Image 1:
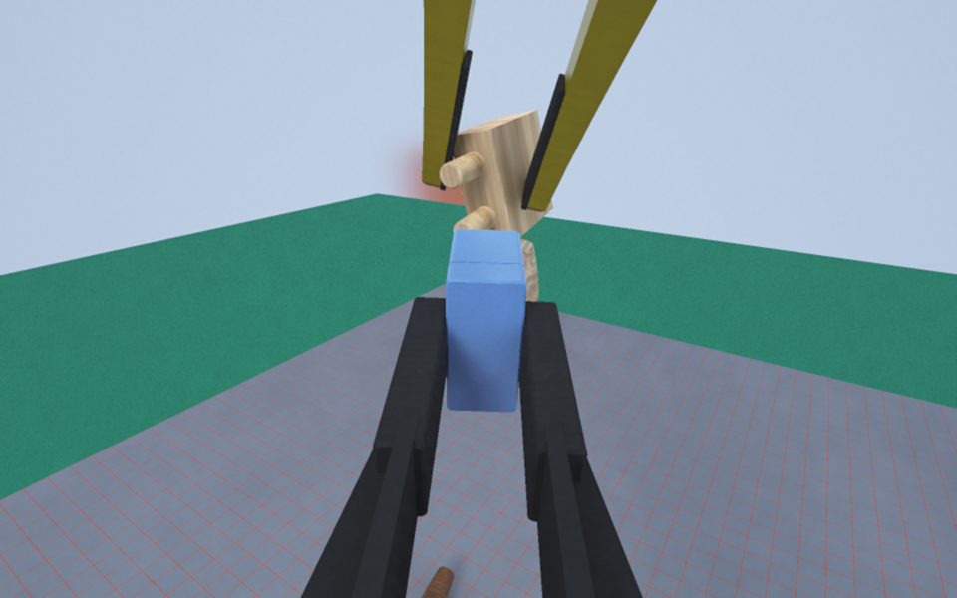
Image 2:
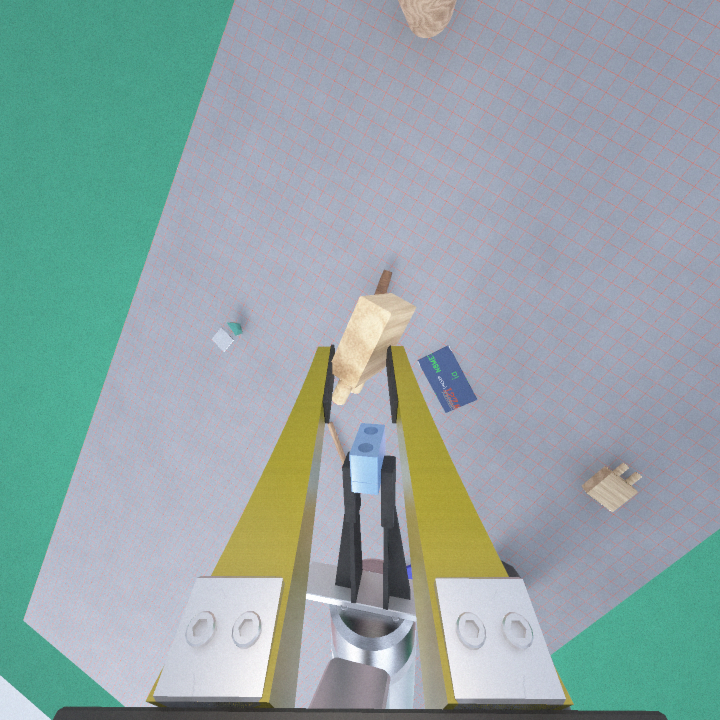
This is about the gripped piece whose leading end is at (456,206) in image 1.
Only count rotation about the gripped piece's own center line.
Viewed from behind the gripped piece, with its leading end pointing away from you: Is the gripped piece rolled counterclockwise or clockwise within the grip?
Clockwise
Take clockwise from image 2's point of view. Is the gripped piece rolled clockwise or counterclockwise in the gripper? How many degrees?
28° clockwise
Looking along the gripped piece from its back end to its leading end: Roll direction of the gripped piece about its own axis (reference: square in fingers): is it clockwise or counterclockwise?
Clockwise
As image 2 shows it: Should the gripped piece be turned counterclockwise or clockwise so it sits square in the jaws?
Counterclockwise
